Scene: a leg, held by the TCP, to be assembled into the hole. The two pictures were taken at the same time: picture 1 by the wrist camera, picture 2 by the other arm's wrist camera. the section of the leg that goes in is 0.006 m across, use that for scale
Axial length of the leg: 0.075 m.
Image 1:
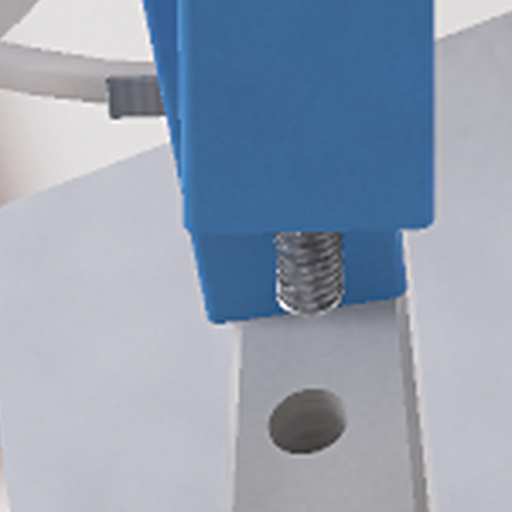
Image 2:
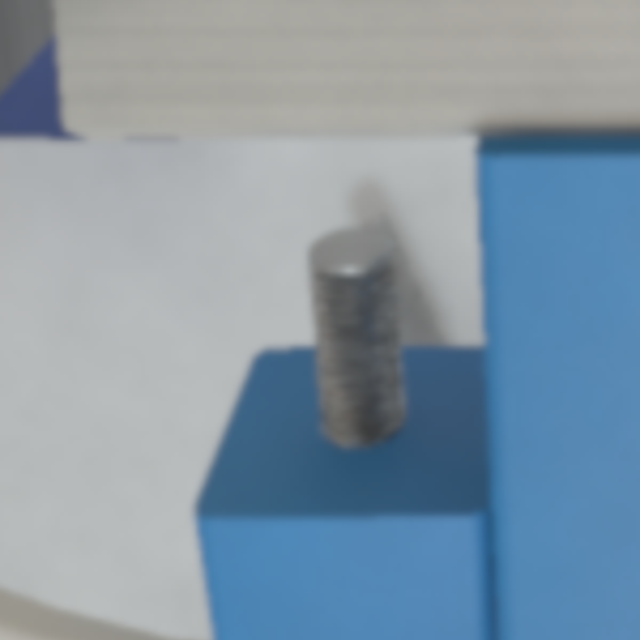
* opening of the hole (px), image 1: [308, 420]
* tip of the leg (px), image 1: [309, 294]
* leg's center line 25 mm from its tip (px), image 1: [306, 47]
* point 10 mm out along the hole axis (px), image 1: [289, 330]
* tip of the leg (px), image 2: [349, 247]
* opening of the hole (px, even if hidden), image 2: [291, 107]
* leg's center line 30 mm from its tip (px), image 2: [378, 597]
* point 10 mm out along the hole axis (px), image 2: [298, 248]
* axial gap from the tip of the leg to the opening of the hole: 10.7 mm
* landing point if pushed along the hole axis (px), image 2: [342, 99]
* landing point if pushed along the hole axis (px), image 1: [328, 390]

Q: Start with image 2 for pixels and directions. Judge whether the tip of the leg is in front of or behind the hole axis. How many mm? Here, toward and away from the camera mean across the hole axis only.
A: behind, 1.2 mm

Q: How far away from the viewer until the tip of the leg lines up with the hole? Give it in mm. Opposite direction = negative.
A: -1.2

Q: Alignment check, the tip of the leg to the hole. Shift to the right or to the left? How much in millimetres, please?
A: left, 3.4 mm

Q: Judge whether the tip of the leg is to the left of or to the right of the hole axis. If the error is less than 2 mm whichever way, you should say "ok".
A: right

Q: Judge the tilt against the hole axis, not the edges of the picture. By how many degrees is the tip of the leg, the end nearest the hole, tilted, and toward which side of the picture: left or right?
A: 2° to the left

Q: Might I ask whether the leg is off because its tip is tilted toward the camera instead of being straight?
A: Yes
